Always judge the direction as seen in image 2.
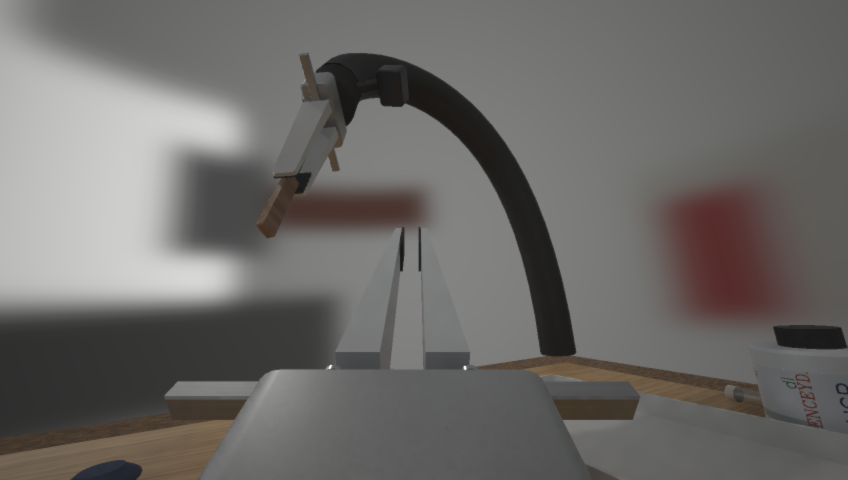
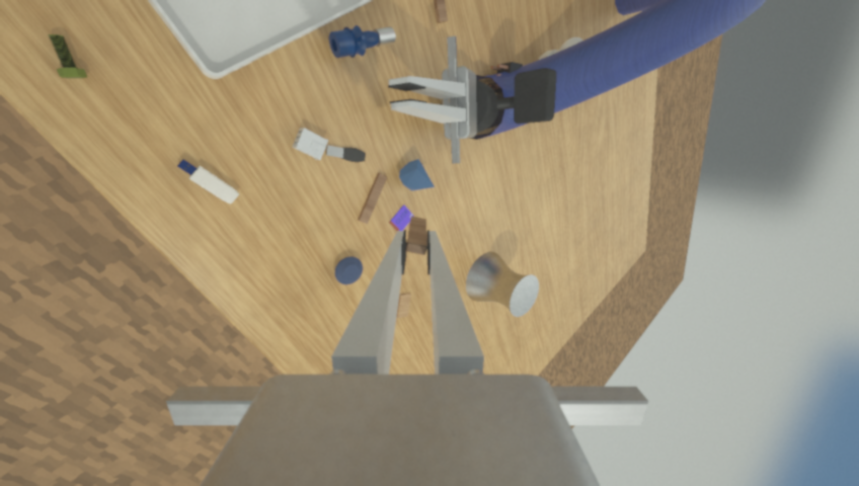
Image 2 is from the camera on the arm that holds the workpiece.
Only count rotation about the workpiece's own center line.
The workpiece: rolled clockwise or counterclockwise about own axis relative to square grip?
Clockwise
